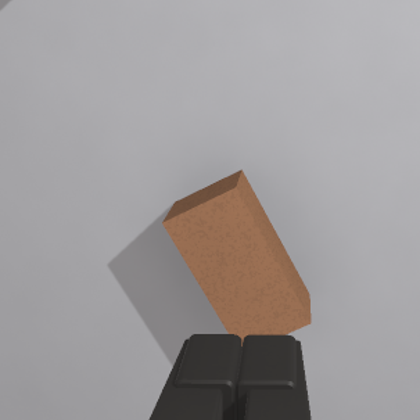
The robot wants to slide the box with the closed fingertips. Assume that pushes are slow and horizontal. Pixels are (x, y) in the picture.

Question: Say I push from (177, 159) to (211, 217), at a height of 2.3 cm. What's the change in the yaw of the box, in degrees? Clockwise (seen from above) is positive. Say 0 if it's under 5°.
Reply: 0
